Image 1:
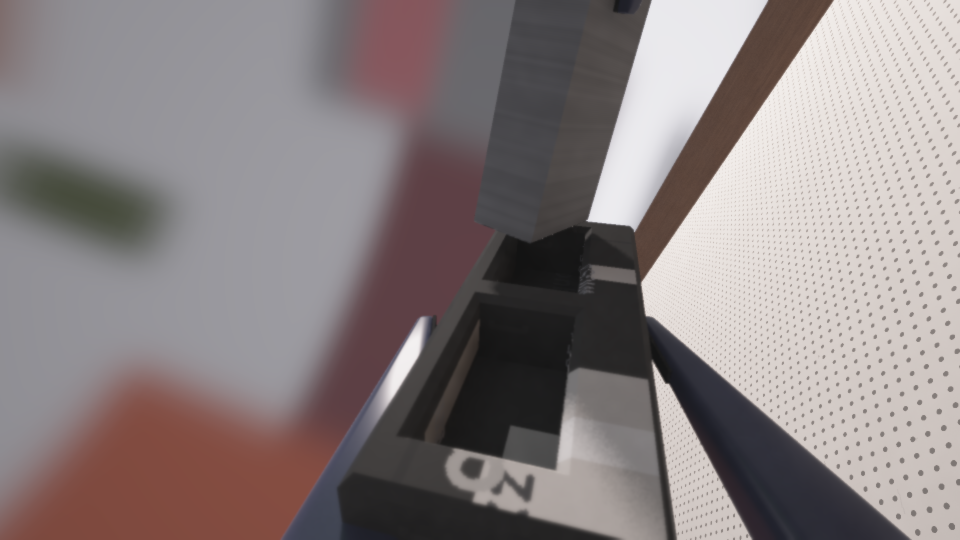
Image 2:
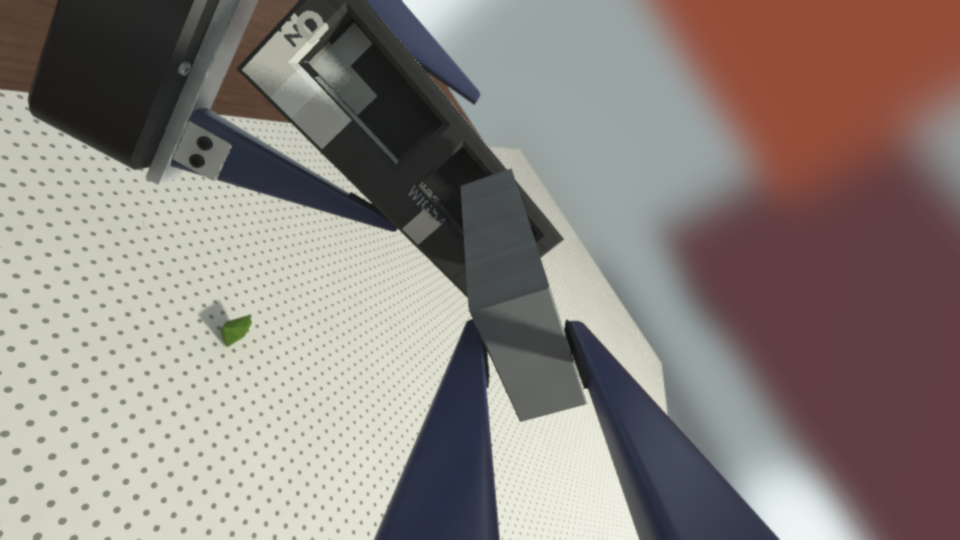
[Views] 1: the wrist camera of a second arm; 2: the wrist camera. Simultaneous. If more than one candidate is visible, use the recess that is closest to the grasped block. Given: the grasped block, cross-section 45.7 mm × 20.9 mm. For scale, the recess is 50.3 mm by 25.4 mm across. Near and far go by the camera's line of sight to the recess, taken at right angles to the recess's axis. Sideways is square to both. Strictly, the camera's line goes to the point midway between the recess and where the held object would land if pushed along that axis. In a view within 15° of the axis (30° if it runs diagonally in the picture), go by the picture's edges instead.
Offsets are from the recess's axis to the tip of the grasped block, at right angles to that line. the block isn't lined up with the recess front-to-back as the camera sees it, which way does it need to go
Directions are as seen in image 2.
forward, toward the camera

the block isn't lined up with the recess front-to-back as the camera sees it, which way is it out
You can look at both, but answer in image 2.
back, away from the camera

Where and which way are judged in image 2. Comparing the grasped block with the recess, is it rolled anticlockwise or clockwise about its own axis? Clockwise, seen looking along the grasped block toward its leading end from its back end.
clockwise

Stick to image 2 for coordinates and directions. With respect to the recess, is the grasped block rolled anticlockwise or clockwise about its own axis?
clockwise

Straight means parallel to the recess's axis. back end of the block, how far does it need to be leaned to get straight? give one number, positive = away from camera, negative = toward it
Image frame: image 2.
-6.7°

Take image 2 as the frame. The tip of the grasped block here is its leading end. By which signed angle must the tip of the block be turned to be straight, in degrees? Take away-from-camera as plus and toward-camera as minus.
+6.7°

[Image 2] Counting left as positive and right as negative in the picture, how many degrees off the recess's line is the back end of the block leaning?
6.3°

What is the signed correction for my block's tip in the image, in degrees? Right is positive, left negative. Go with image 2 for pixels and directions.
-6.3°

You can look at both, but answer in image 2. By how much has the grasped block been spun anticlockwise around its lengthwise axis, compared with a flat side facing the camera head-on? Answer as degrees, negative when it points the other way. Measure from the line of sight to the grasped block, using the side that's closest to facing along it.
6.5

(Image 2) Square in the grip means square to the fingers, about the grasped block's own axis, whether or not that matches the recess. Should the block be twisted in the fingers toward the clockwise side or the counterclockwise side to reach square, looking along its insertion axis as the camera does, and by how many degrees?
the clockwise side, 21.8 degrees
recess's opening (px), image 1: (544, 250)
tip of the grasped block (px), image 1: (535, 221)
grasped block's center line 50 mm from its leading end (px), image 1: (573, 65)
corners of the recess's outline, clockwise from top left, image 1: (518, 221), (586, 228), (578, 289), (489, 277)
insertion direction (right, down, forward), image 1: [-0.02, 0.90, 0.44]
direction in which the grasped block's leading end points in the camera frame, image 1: [-0.18, 0.90, 0.39]
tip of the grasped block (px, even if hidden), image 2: (503, 225)
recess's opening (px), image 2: (479, 213)
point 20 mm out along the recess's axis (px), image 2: (485, 228)
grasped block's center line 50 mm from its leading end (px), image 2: (519, 297)
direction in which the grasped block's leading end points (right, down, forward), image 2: [-0.05, -0.54, 0.84]
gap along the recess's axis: 6.4 mm
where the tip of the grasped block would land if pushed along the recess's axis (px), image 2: (501, 220)
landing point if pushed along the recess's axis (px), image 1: (533, 238)
